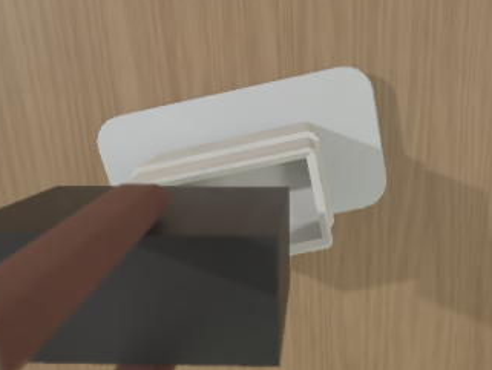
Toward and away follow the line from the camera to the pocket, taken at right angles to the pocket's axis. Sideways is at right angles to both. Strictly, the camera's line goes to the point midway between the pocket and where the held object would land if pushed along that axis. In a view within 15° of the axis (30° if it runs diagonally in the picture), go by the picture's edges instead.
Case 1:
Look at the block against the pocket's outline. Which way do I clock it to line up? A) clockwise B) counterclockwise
B
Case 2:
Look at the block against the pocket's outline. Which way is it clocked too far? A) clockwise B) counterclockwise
A
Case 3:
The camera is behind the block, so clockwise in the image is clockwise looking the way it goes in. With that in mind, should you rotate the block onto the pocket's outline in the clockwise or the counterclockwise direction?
Rotate it in the counterclockwise direction.
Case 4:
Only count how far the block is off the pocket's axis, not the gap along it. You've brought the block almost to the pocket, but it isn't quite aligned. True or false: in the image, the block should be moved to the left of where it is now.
False
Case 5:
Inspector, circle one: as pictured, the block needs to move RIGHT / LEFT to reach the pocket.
Right
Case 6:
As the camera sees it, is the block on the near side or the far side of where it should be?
the near side
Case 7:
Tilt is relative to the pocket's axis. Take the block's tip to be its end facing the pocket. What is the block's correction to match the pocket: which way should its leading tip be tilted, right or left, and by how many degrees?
Left, 2 degrees
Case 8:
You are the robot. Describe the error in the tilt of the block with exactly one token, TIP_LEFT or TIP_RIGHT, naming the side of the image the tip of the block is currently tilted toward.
TIP_RIGHT
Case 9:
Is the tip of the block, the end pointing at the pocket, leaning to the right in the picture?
Yes
